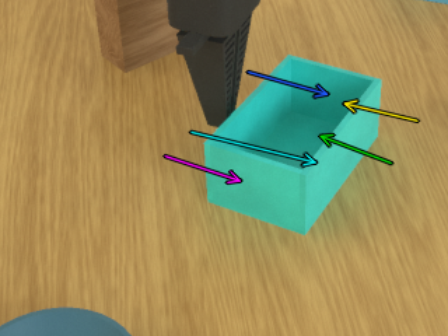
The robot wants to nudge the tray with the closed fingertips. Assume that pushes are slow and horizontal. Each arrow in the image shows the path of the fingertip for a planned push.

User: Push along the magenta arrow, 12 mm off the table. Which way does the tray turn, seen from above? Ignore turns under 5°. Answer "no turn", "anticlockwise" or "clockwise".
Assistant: anticlockwise
